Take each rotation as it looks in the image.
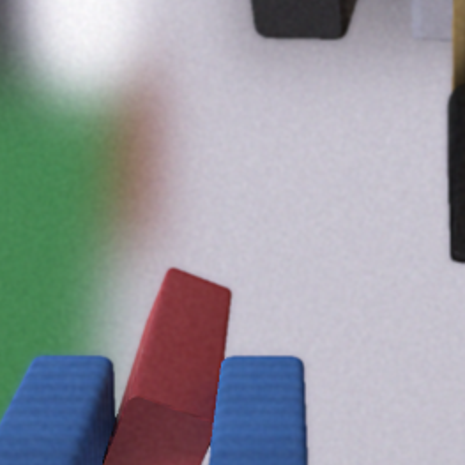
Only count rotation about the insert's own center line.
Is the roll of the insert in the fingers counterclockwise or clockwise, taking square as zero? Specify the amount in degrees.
22° clockwise
